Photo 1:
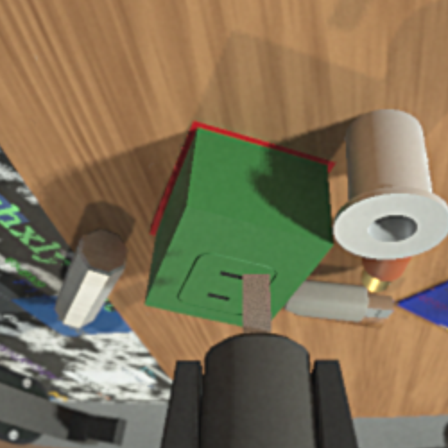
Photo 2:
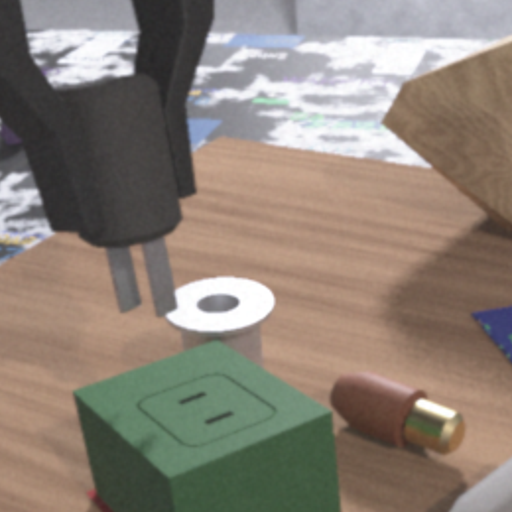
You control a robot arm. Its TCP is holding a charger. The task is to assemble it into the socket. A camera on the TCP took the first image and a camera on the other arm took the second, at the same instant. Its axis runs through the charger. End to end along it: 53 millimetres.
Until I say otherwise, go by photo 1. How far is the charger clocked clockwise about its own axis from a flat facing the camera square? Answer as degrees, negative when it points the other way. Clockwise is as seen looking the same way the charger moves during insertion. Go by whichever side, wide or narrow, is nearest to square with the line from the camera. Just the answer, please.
2

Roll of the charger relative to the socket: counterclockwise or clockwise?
counterclockwise

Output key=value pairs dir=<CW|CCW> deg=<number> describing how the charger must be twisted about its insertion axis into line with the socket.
dir=CW deg=20

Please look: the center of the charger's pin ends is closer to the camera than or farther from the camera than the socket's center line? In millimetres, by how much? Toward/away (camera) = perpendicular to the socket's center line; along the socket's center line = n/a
23.4 mm closer

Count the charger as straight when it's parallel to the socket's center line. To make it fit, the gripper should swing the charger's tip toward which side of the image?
Right

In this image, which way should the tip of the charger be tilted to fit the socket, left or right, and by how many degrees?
Right, 2 degrees

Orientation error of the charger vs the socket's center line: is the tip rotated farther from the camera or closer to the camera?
farther

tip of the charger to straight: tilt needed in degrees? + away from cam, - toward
-6°
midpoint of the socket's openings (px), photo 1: (224, 286)
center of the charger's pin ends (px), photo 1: (255, 291)
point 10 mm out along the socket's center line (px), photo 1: (222, 315)
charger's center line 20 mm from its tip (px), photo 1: (256, 360)
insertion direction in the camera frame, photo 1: [0.04, -0.73, 0.68]
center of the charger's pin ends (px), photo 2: (149, 311)
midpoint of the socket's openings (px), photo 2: (205, 407)
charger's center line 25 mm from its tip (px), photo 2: (127, 208)
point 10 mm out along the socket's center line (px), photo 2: (199, 368)
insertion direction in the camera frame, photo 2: [0.10, 0.87, 0.48]
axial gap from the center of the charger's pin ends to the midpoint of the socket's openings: 16.0 mm
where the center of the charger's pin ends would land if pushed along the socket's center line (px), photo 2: (160, 371)
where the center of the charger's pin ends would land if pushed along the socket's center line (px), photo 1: (257, 240)

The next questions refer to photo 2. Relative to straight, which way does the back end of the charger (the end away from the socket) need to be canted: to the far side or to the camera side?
Camera side

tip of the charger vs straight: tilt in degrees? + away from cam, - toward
-6°
